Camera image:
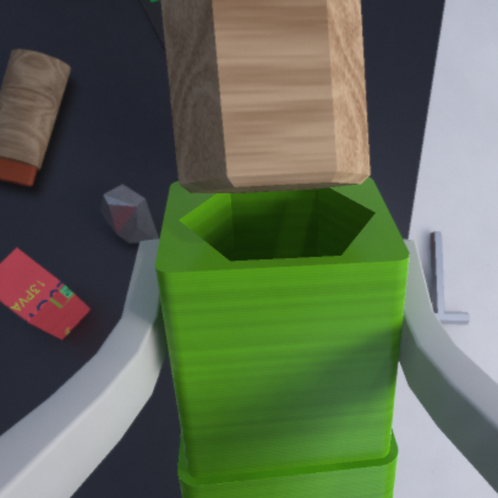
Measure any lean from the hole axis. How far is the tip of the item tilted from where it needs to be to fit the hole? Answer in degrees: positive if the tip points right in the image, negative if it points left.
+3°
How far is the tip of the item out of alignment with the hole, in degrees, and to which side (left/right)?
3 degrees, right
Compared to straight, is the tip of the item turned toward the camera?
Yes
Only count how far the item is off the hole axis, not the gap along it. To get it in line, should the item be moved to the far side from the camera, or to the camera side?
To the far side from the camera, 3.2 mm.
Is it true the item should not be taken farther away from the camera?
No
